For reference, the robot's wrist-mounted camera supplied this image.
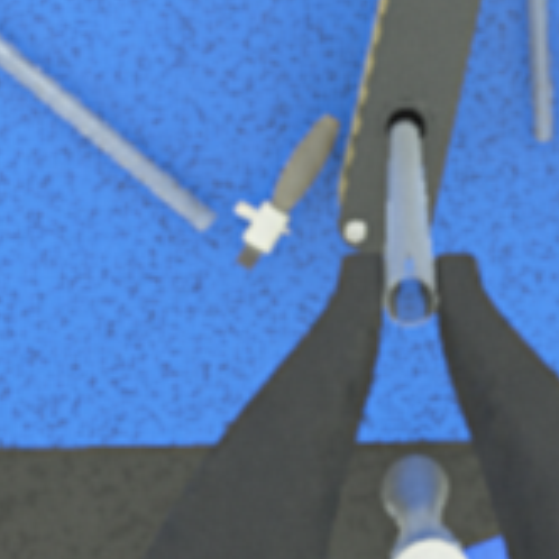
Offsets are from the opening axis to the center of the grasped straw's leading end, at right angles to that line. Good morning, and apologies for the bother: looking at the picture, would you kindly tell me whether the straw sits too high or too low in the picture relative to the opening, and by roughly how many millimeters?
Too low, by 1.4 mm
